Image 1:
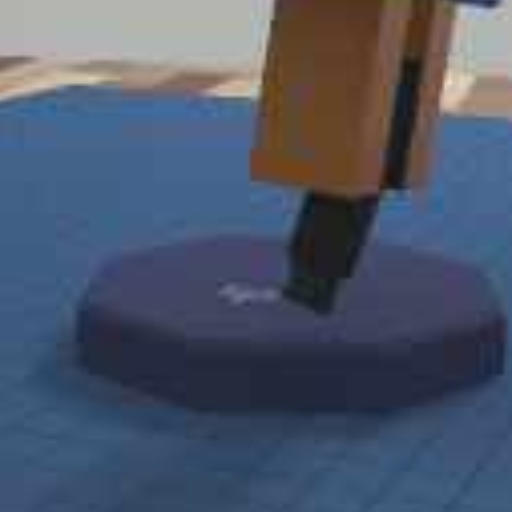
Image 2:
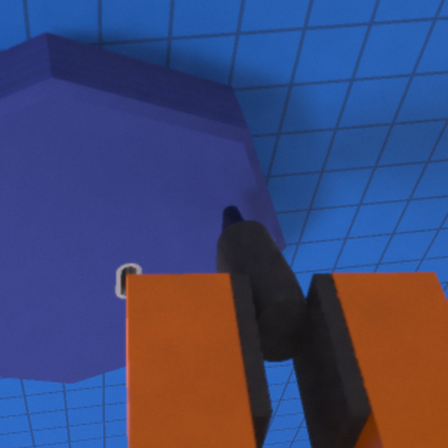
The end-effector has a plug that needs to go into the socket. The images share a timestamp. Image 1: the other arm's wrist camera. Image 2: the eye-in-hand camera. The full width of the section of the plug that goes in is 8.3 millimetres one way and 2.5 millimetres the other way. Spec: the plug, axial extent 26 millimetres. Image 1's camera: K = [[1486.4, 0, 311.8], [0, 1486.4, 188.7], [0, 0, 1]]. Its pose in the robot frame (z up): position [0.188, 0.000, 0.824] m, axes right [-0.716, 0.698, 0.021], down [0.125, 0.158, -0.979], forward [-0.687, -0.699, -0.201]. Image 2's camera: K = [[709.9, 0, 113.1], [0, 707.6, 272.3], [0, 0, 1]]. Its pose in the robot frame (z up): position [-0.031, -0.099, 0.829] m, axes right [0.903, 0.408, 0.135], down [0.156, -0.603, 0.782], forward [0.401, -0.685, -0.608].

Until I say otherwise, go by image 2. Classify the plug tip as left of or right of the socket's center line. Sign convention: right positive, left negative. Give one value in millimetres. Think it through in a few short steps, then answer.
Tip at (229, 228), socket at (128, 281)
Gap along the axis ≈ 4.1 mm
Pushed straight in, it lands at (223, 209)
Its miss has a component of 109.2 px right
Scale that way ≈ 5.99 px/mm
Offset = 109.2 / 5.99 = 18.2 mm
Answer: +18.2
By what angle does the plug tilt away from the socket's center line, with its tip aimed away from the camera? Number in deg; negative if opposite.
+18
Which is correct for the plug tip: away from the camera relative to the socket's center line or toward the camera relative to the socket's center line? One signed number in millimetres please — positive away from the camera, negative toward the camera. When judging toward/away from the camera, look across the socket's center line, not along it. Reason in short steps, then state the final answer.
Image 2: tip at (229, 228), socket at (128, 281)
Image 1: tip at (305, 304), socket at (248, 294)
Let g be the gap along the axis, d the offset away from image 2's camera, and s the offset to the right in image 2
s ≈ 18.2 mm
In image 2 it looks -5.3 mm out along the axis: 0.8 g + 0.59 d - 0.05 s = -5.3
In image 1 it looks 9.0 mm across the axis (right is positive): -0.98 d - 0.19 s = 9.0
Solving: g = 3.9 mm, d = -12.7 mm
Answer: -12.7
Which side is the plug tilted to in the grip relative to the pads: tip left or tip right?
Left
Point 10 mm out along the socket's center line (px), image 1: (249, 237)
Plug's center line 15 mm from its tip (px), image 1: (334, 220)
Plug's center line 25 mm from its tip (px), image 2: (280, 326)
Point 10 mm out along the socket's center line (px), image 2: (137, 328)
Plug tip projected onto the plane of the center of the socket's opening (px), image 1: (304, 329)
